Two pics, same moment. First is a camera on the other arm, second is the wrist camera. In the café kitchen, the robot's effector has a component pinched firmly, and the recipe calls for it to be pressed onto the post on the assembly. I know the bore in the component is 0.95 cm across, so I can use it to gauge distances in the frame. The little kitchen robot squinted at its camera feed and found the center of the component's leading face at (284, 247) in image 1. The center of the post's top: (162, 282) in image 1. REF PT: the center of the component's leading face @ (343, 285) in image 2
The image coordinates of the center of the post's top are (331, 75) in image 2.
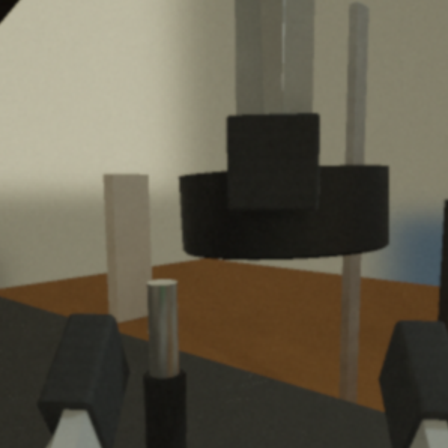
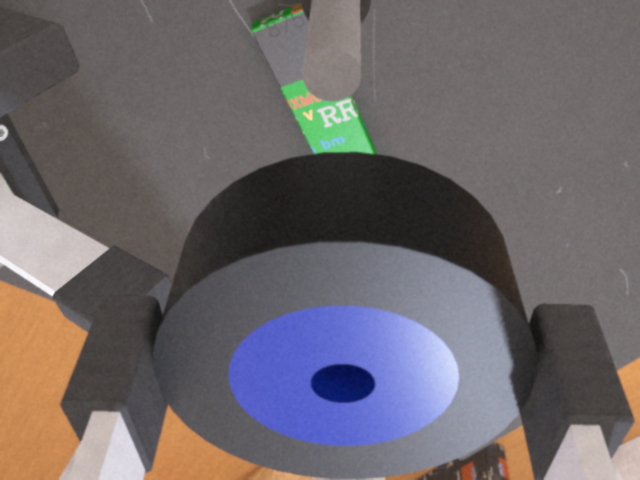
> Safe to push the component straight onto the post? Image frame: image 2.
No. Tilt the component's rear end 2° away from the camera, pivoting on its leading end. Shift the component 3 mm left and 34 mm towards the camera. Then guide it straight on.

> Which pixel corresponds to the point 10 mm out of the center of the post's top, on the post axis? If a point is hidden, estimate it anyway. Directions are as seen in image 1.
(161, 246)

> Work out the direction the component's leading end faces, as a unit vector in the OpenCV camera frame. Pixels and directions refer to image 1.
[0.04, 0.99, 0.14]

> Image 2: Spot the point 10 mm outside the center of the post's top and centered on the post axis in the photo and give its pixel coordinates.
(329, 112)

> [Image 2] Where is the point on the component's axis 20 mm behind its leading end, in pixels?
(342, 383)

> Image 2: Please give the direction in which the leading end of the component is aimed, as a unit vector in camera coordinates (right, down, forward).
[0.03, -0.65, 0.76]

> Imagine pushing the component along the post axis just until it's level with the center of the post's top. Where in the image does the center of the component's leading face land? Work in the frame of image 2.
(344, 245)

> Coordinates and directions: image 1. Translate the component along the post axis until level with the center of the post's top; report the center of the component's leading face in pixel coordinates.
(283, 283)
